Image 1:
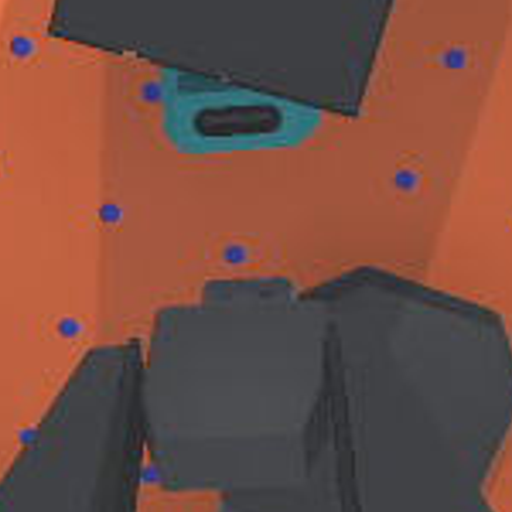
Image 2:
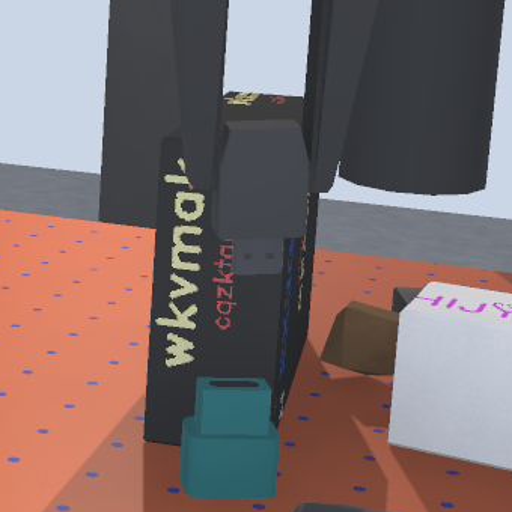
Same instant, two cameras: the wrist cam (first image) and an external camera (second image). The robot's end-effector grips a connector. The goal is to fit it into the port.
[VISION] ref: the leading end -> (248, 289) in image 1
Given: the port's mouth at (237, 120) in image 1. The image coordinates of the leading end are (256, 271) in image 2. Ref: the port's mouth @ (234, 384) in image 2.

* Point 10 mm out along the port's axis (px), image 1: (237, 151)

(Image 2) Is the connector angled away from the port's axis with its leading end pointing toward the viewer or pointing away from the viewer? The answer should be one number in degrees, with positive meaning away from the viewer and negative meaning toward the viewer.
+9

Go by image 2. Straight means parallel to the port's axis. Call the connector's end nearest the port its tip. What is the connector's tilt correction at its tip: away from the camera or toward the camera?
The tip needs 9° toward the camera.

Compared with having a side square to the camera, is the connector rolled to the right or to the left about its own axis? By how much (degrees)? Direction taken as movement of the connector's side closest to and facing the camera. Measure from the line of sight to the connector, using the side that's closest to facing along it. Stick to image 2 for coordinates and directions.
Right, 13°
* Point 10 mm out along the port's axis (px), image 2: (237, 328)

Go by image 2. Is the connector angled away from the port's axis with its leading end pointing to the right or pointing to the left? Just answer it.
Right

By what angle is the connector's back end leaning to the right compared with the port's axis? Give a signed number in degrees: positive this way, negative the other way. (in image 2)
-2

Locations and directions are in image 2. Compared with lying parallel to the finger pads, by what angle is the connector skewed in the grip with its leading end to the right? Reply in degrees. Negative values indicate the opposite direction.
+4
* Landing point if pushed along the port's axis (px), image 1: (248, 203)
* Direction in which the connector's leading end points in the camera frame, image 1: [0.00, -0.47, 0.88]
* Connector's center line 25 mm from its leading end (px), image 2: (262, 125)
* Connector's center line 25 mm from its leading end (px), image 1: (230, 461)

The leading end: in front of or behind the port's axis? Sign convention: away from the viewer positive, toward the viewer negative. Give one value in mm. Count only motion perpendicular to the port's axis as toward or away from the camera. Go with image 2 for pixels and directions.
-8.5

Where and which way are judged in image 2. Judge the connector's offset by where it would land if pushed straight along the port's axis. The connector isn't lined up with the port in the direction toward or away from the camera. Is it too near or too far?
Too near
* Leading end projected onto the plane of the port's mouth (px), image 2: (246, 402)

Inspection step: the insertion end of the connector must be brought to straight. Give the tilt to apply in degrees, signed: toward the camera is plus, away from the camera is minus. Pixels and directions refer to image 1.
-9°

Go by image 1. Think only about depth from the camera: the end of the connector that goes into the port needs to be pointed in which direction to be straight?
Away from the camera
